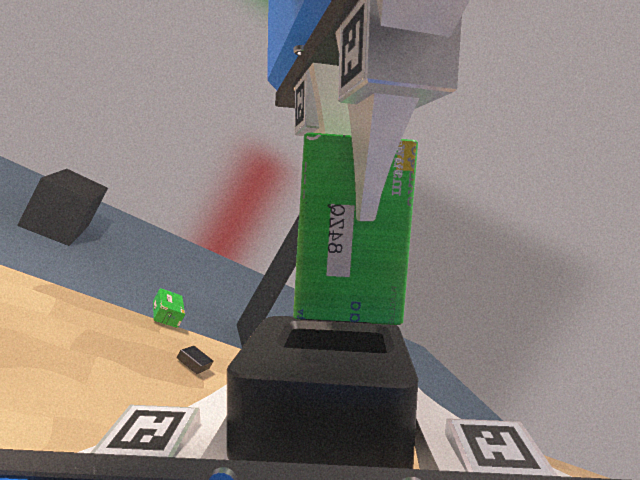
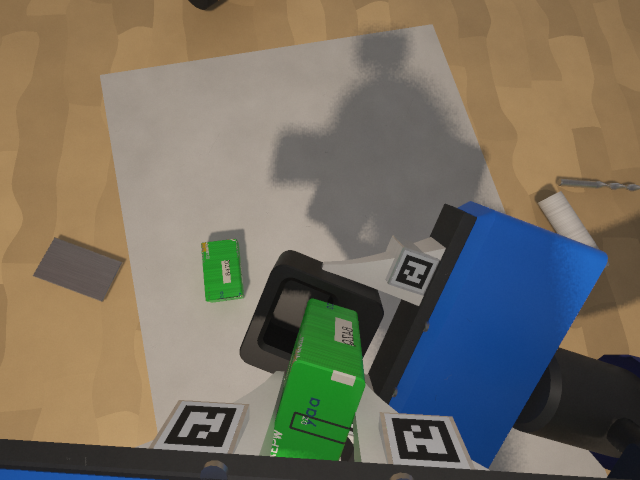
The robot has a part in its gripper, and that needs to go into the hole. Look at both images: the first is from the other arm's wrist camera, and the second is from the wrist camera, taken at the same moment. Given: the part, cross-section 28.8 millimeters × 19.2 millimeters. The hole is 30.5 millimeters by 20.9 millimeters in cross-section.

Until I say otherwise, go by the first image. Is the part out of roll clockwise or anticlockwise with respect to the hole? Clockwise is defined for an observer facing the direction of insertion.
Anticlockwise
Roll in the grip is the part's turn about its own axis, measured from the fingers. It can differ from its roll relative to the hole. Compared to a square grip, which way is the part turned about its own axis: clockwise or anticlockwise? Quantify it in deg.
Clockwise, 14°
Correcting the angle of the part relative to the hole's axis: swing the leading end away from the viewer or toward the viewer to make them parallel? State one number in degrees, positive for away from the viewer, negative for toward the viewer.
+1
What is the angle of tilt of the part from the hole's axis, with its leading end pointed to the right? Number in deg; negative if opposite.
-2
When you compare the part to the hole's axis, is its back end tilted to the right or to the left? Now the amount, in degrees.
Right, 2°
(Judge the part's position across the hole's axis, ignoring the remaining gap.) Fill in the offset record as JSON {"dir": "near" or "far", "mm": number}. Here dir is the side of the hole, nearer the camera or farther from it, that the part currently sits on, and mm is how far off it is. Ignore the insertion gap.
{"dir": "near", "mm": 10.6}
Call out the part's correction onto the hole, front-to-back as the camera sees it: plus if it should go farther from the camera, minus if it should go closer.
+10.6 mm
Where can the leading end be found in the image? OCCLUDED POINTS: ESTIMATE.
(345, 312)
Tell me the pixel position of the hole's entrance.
(335, 335)
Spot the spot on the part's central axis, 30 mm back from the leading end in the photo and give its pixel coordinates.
(353, 205)
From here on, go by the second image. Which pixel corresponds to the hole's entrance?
(297, 322)
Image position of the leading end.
(323, 338)
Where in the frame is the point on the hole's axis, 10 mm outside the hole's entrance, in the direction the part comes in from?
(294, 334)
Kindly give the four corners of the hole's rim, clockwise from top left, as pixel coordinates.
(287, 280), (335, 300), (306, 363), (260, 344)
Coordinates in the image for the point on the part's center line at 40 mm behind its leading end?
(316, 402)
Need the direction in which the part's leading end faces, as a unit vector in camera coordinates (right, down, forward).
[0.05, -0.19, 0.98]
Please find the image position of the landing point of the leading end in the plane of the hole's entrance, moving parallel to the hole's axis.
(323, 326)
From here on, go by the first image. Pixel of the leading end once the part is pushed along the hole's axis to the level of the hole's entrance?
(344, 348)
